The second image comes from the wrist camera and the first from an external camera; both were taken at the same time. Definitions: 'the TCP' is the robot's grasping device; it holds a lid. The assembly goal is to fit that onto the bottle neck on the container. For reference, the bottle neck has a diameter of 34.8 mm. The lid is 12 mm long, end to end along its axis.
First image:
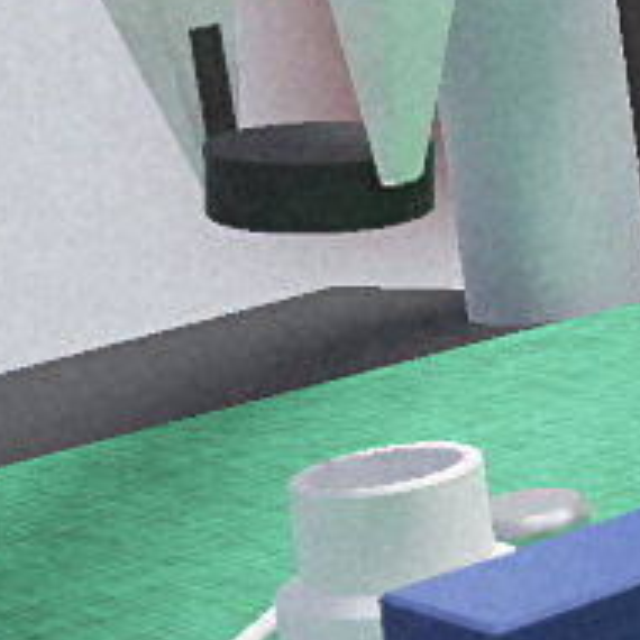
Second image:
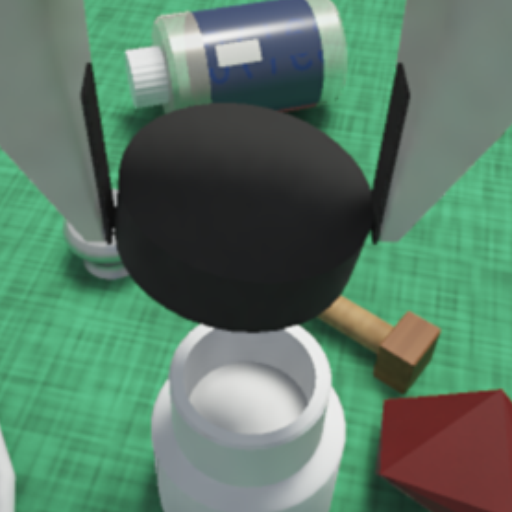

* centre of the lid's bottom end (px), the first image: (320, 209)
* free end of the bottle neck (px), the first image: (385, 467)
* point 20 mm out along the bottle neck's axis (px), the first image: (370, 356)
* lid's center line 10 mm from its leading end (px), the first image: (319, 153)
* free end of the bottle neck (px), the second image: (249, 374)
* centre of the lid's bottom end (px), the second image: (235, 235)
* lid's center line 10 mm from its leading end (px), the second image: (245, 193)
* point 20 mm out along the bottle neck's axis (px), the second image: (251, 317)
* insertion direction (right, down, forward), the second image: [0.00, 0.68, 0.73]
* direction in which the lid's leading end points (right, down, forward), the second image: [-0.16, 0.68, 0.72]
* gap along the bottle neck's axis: 0.047 m
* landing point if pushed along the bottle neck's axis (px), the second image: (233, 388)
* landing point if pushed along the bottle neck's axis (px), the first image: (356, 472)
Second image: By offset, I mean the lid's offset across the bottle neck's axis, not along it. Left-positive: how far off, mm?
3 mm
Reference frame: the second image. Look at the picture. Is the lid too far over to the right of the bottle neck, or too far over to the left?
left
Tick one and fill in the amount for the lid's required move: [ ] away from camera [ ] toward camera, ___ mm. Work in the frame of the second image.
Away from camera, 4 mm
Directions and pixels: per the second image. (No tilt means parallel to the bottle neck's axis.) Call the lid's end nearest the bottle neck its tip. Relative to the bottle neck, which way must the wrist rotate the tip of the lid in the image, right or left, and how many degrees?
Right, 9 degrees
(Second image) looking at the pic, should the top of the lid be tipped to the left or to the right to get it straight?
left
